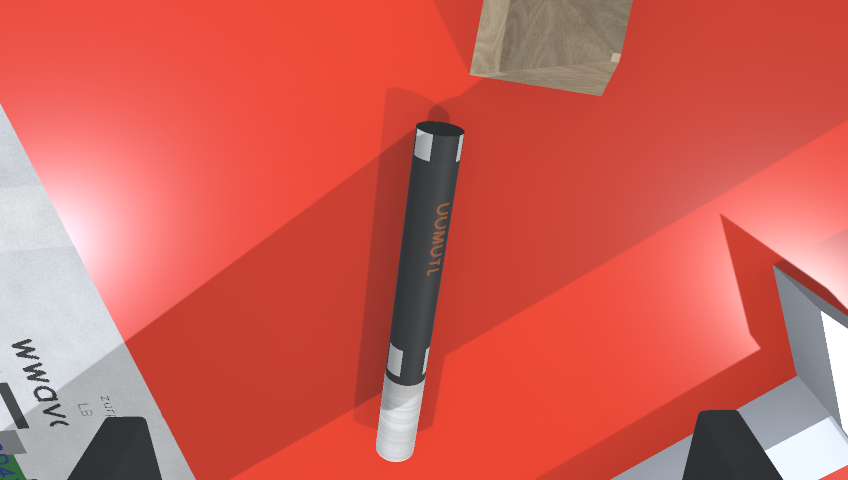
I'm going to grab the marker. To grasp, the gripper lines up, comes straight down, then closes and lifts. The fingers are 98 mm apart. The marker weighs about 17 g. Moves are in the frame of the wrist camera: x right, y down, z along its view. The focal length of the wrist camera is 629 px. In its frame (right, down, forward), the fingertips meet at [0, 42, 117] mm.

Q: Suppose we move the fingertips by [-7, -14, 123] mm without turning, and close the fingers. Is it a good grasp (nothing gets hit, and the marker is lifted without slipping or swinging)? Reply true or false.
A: true

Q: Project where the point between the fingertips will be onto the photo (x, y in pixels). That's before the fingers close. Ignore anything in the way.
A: [405, 311]

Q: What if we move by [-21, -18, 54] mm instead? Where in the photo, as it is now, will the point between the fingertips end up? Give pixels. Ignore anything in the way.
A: [346, 328]

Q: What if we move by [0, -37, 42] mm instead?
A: [423, 260]
